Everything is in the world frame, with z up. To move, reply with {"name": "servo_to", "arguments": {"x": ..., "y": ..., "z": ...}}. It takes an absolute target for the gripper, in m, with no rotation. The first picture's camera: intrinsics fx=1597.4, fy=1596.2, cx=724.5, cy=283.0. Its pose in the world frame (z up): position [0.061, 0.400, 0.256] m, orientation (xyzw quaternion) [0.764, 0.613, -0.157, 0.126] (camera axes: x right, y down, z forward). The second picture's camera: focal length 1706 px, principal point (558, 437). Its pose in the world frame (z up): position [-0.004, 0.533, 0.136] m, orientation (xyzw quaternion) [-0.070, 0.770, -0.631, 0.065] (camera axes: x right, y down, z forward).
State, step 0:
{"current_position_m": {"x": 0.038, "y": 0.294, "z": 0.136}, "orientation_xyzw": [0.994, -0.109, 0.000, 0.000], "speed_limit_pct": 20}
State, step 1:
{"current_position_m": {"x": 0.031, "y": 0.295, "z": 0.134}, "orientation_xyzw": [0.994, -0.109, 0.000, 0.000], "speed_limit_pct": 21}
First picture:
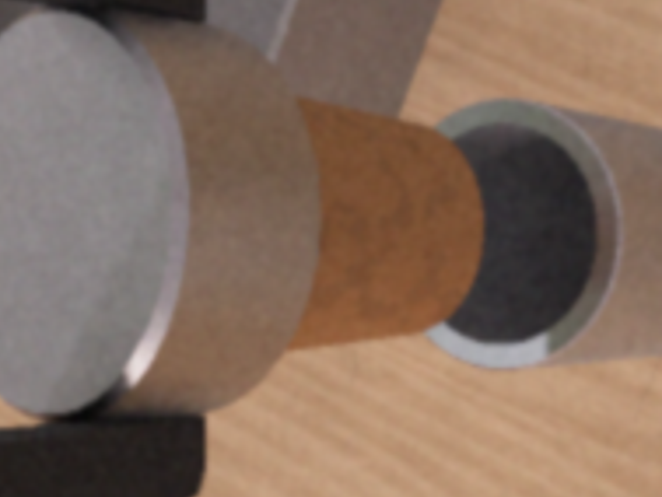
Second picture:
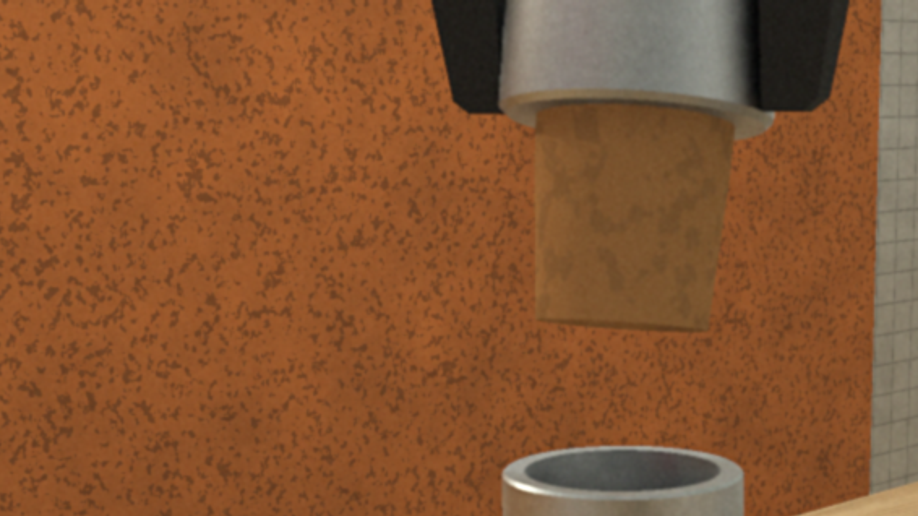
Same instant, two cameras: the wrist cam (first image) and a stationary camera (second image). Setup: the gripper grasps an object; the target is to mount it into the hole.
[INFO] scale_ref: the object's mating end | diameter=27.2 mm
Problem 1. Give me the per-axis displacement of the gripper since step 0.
{"x": -0.007, "y": 0.001, "z": -0.002}
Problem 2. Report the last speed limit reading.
21%
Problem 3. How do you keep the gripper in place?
{"name": "servo_to", "arguments": {"x": 0.031, "y": 0.295, "z": 0.134}}
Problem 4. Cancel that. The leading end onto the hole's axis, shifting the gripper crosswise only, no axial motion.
{"name": "servo_to", "arguments": {"x": 0.031, "y": 0.295, "z": 0.134}}
